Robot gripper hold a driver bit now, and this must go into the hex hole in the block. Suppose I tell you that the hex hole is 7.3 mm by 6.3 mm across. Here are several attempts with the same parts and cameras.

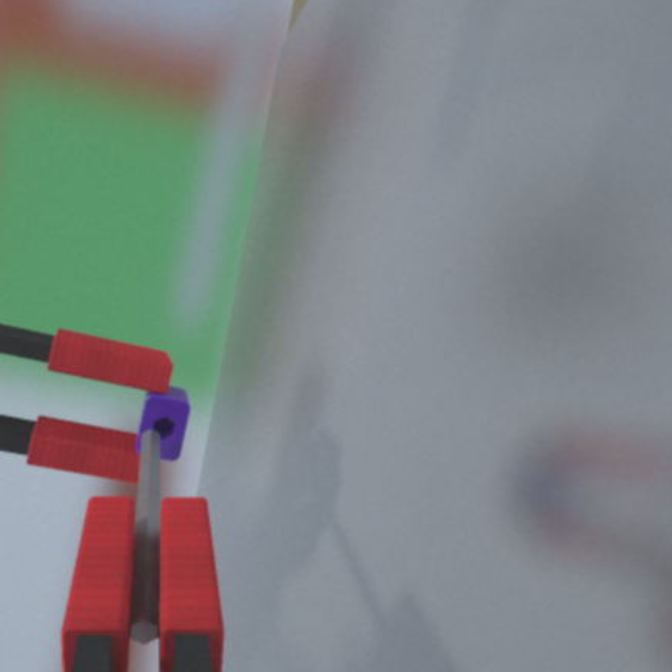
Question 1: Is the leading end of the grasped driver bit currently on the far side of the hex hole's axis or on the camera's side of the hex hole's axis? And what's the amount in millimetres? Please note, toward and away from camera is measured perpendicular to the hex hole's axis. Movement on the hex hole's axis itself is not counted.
2 mm to the far side
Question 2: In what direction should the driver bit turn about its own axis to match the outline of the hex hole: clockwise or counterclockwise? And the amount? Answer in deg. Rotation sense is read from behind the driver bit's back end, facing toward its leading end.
11° clockwise
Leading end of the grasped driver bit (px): [150, 437]
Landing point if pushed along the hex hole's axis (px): [151, 434]
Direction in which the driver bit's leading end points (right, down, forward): [-0.04, -0.29, 0.96]

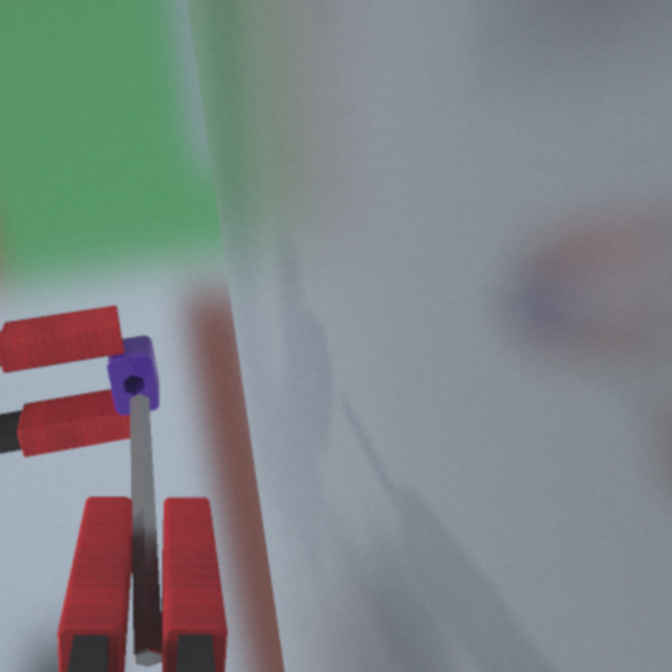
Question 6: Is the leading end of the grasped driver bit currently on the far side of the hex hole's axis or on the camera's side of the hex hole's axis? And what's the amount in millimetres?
0 mm
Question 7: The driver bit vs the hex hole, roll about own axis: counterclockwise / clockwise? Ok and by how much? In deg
10° clockwise
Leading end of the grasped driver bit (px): [139, 401]
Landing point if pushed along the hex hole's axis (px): [140, 385]
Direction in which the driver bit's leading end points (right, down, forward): [-0.09, -0.54, 0.83]

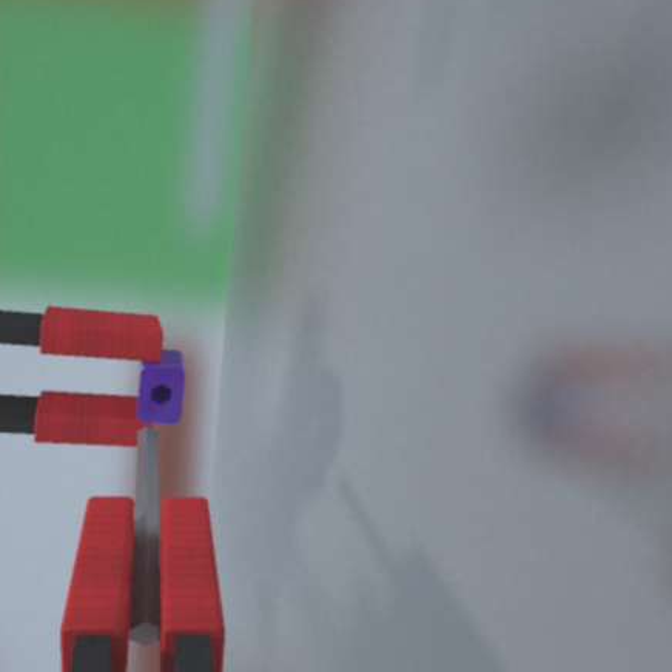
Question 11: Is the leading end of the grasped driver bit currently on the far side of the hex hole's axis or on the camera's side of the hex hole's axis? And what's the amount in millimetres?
9 mm to the far side
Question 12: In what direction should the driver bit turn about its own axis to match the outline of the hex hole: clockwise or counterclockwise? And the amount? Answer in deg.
4° clockwise
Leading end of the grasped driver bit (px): [147, 435]
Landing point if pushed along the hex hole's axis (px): [148, 420]
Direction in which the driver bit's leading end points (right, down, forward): [-0.06, -0.31, 0.95]

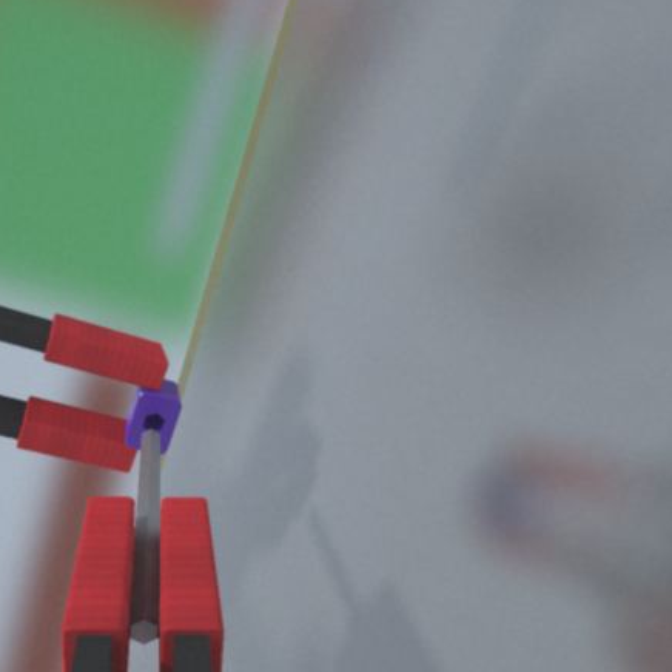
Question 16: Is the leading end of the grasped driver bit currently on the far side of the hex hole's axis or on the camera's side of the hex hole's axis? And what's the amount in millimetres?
1 mm to the far side
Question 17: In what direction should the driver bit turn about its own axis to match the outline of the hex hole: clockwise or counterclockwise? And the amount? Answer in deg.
16° clockwise
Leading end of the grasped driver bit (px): [150, 437]
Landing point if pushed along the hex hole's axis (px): [150, 427]
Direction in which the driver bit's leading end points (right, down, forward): [-0.04, -0.29, 0.96]

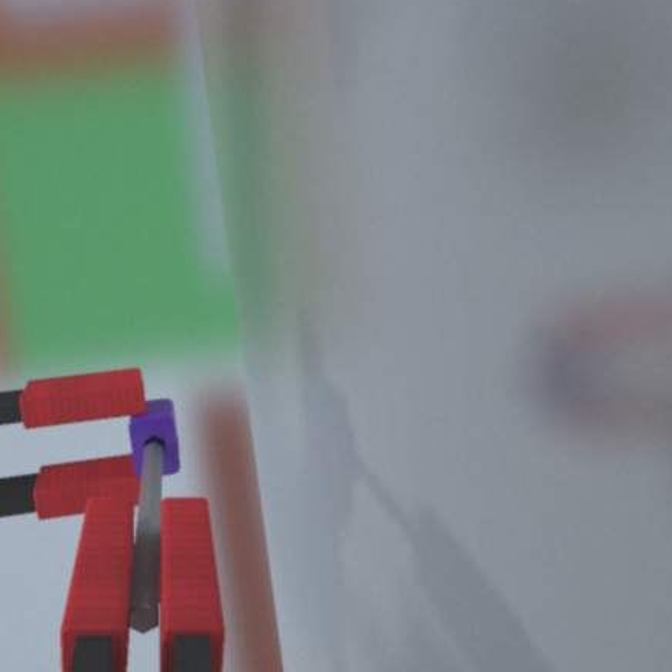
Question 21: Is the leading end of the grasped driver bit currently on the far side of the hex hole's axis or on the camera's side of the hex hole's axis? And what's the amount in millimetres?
1 mm to the far side
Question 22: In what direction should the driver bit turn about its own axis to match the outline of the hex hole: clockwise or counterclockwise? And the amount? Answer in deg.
9° counterclockwise
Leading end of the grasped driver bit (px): [153, 451]
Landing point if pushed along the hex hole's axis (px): [153, 450]
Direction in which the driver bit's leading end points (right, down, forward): [-0.03, -0.20, 0.98]

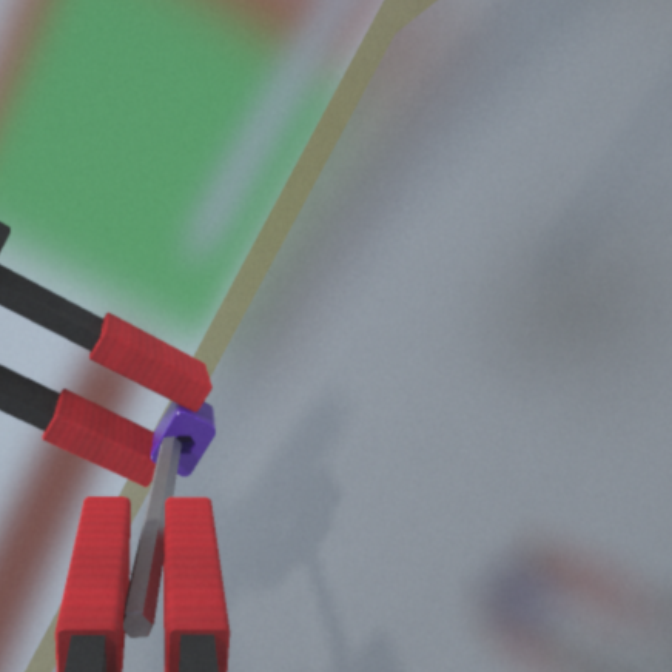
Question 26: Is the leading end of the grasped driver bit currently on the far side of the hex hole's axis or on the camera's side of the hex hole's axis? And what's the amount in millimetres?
0 mm
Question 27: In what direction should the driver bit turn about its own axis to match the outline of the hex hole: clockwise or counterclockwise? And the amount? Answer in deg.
8° clockwise
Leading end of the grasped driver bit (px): [170, 444]
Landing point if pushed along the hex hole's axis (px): [171, 443]
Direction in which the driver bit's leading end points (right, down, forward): [0.06, -0.25, 0.97]

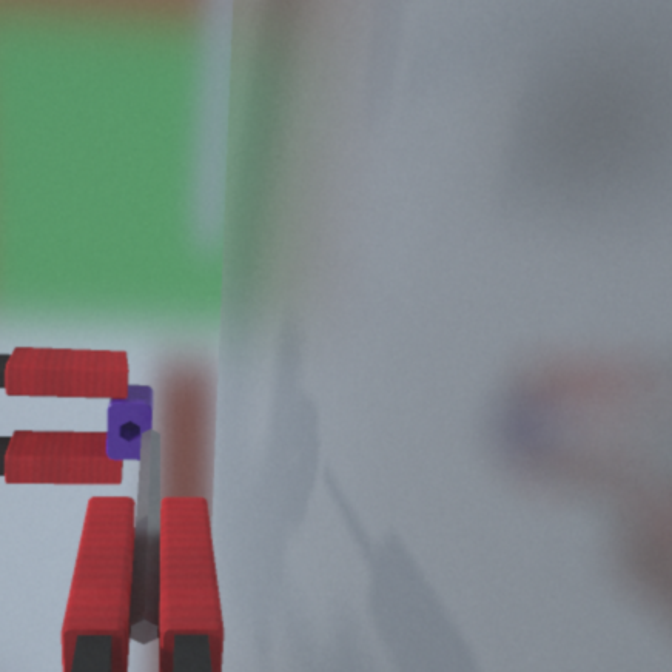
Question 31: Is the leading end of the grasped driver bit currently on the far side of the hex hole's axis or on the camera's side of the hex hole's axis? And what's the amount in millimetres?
2 mm to the camera's side
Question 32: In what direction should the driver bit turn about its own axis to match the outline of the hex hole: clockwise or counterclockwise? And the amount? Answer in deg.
1° clockwise
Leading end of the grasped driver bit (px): [150, 437]
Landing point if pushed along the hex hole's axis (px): [151, 427]
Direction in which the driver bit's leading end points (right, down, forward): [-0.04, -0.29, 0.96]
